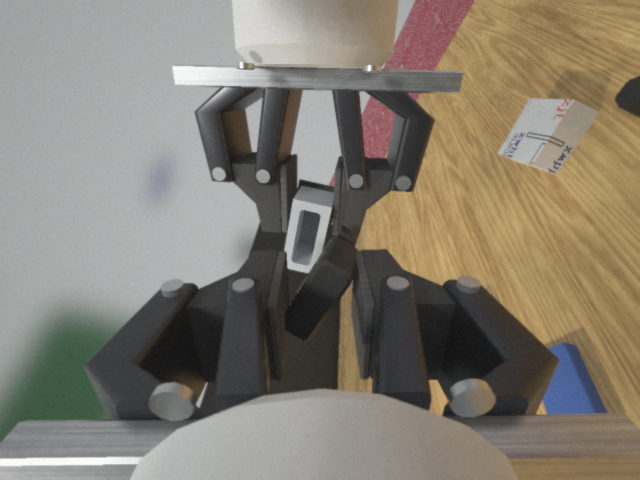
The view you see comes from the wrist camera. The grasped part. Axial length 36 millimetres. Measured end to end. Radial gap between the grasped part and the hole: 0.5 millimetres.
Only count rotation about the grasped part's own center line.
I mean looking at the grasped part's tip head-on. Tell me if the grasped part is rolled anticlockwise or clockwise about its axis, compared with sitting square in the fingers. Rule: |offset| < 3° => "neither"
anticlockwise
